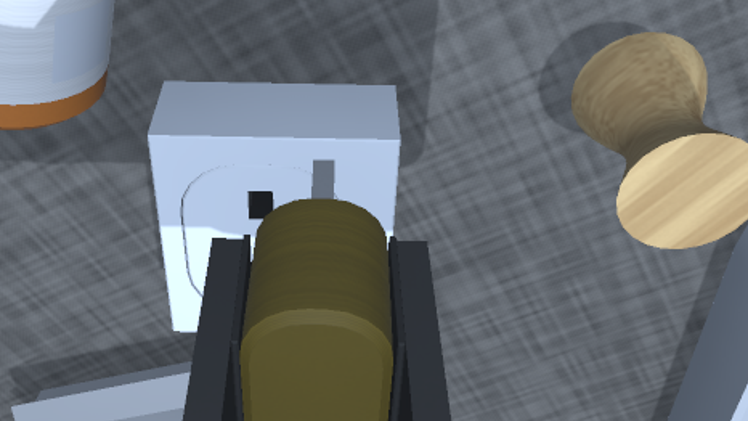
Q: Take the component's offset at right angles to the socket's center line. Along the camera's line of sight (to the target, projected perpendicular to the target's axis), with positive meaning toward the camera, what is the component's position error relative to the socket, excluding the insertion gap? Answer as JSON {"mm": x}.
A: {"mm": 19}

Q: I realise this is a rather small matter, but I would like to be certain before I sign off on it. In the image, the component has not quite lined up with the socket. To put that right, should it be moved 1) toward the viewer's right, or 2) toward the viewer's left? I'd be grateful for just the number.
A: 2
